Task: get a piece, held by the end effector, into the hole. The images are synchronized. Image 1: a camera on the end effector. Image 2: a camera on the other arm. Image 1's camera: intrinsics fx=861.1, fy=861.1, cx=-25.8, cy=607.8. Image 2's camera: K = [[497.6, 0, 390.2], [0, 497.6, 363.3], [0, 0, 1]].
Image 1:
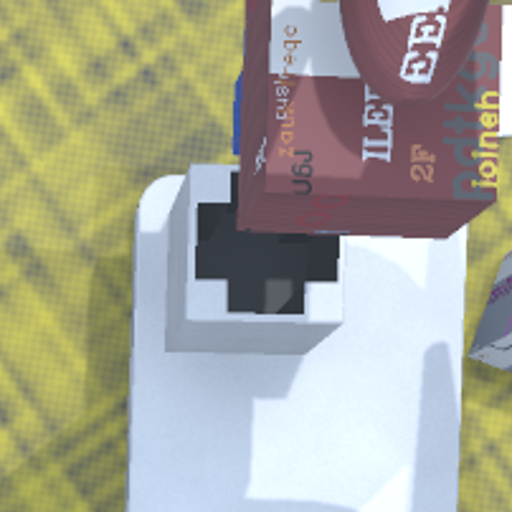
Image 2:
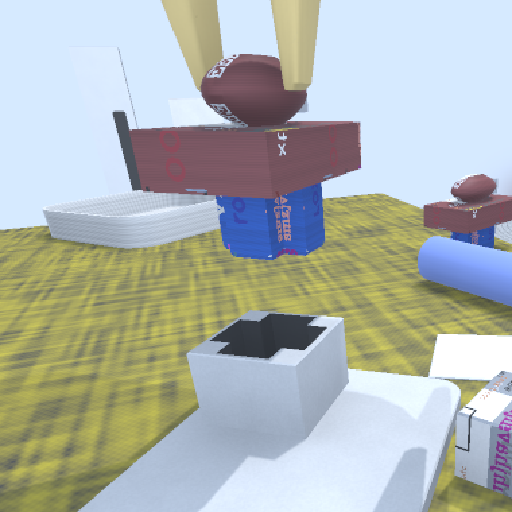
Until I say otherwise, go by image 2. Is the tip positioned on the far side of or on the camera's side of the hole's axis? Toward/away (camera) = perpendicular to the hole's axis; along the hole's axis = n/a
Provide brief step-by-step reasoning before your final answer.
Image 2: tip at (275, 247), hole at (269, 333)
Image 1: tip at (301, 125), hole at (267, 242)
Let g be the gap along the axis, d the offset away from image 2's camera, and s the offset to the right in image 2
s ≈ 5.5 mm
In image 2 it looks 25.4 mm out along the axis: 0.92 g + 0.38 d - 0.01 s = 25.4
In image 1 it looks -8.0 mm across the axis (right is positive): -0.92 d + 0.4 s = -8.0
Solving: g = 23.1 mm, d = 11.1 mm
Answer: Far side
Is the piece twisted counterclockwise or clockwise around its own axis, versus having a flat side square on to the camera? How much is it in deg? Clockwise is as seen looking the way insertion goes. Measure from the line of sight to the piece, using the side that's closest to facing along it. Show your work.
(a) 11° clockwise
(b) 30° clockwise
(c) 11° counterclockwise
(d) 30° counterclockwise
Across its tip, its midline runs from (237, 243) to (314, 250)
Square to the camera, that would run from (231, 249) to (318, 244)
So it's rolled about 30° clockwise
Answer: b
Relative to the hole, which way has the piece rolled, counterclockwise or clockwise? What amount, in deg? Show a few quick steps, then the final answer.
Across its tip, its midline runs from (237, 243) to (314, 250)
Matched to the hole, that would run from (237, 243) to (314, 250)
So it's rolled about 0°
Answer: 0°
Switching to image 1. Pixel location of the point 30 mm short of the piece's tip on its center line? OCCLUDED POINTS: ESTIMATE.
(378, 16)
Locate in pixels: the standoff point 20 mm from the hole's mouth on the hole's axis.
(300, 198)
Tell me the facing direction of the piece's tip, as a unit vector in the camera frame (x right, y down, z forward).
[-0.01, 0.00, 1.00]
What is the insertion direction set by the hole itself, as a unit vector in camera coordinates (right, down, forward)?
[0.02, 0.00, 1.00]
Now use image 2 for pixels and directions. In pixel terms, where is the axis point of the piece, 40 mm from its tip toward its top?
(258, 95)
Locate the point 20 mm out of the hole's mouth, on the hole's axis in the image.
(259, 268)
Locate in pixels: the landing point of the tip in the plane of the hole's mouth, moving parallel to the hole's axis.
(285, 318)
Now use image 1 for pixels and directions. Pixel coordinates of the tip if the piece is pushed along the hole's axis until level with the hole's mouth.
(264, 184)
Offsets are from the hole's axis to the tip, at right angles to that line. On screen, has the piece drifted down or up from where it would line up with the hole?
Up
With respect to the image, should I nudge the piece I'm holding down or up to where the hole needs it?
down
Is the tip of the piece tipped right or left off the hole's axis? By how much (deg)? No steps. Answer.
Left, 2°
